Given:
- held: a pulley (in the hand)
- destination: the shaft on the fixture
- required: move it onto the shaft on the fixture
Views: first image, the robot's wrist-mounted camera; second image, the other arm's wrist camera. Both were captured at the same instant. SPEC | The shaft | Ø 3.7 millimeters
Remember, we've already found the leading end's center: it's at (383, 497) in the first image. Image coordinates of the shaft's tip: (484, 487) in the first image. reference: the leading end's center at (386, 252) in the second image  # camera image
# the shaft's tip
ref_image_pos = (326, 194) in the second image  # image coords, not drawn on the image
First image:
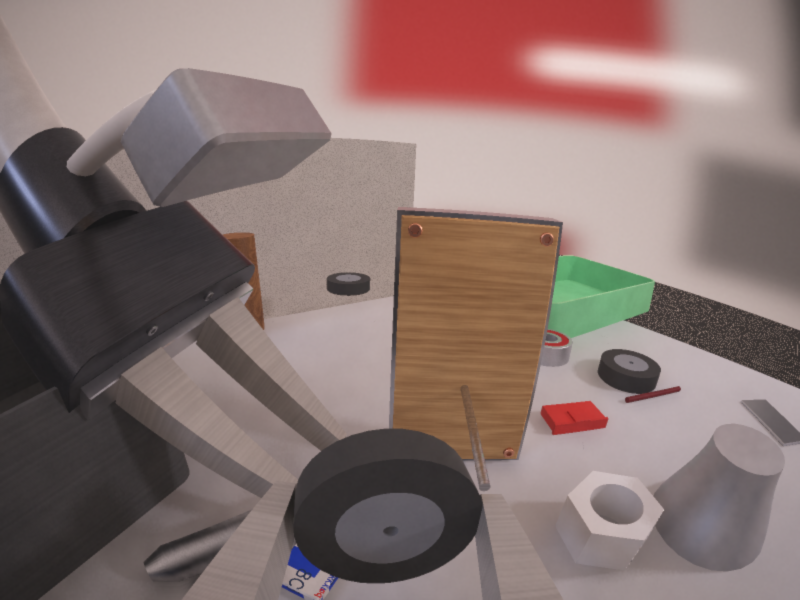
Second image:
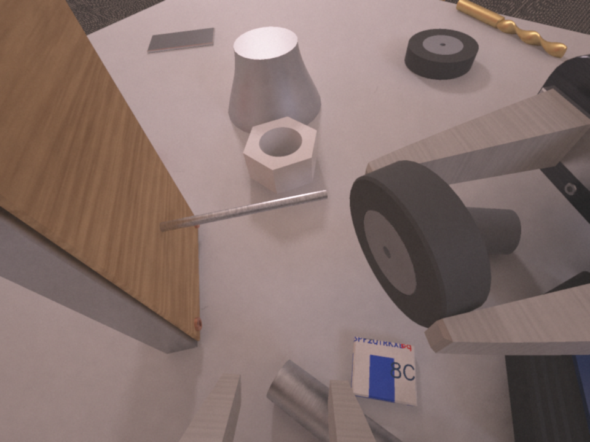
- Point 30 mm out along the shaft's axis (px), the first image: (498, 561)
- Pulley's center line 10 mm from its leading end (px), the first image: (388, 521)
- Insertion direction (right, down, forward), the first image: [0.03, -0.32, 0.95]
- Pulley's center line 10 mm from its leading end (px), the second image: (414, 239)
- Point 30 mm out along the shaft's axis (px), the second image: (400, 179)
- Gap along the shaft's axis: 11.2 mm
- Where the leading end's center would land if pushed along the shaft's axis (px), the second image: (352, 259)
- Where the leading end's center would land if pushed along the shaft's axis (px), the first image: (385, 472)

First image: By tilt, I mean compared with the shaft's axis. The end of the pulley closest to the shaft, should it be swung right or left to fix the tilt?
It should be swung right.

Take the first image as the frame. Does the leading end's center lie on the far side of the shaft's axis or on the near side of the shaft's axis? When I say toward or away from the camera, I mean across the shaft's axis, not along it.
Near side

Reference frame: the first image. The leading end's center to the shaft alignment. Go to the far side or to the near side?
Far side

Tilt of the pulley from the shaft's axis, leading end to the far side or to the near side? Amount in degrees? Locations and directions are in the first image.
Far side, 1°
